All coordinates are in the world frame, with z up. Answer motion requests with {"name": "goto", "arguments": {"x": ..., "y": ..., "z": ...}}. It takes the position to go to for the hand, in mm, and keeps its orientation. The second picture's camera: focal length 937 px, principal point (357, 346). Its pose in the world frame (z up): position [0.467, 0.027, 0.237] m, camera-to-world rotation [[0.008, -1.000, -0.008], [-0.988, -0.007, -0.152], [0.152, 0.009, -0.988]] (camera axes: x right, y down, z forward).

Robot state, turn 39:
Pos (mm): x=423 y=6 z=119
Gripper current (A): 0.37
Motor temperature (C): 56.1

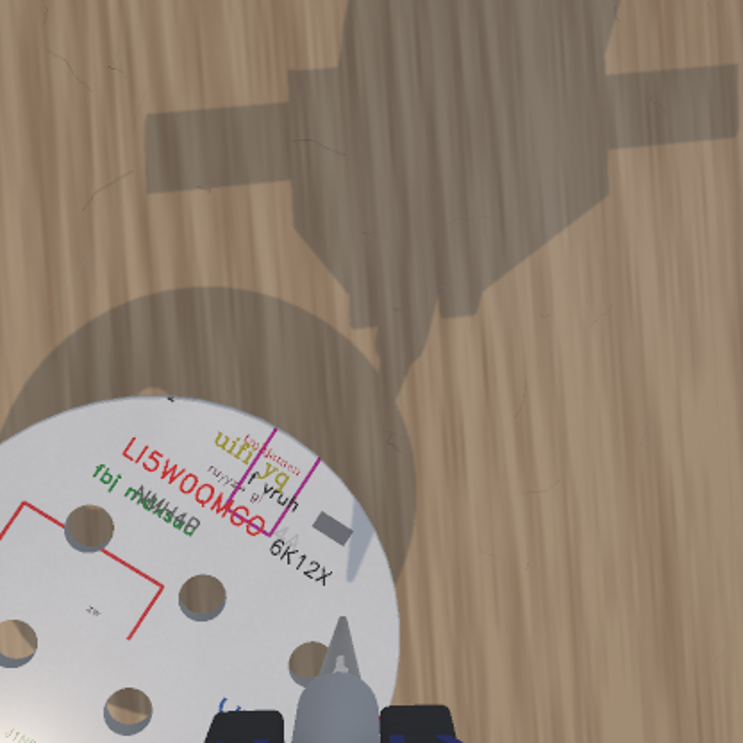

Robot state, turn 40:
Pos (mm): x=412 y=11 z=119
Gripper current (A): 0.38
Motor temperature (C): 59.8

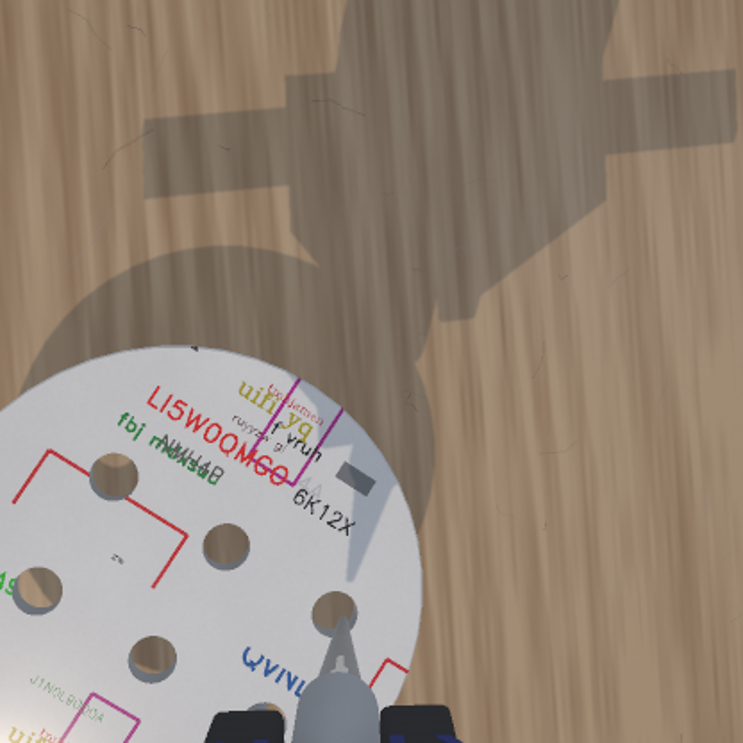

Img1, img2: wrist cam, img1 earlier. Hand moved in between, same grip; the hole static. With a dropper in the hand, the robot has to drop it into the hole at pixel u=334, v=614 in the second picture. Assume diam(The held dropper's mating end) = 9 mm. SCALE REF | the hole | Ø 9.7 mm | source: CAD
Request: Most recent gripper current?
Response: 0.38 A

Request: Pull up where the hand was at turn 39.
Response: x=423 y=6 z=119

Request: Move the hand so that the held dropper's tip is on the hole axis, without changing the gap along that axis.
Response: {"name": "goto", "arguments": {"x": 410, "y": 11, "z": 119}}
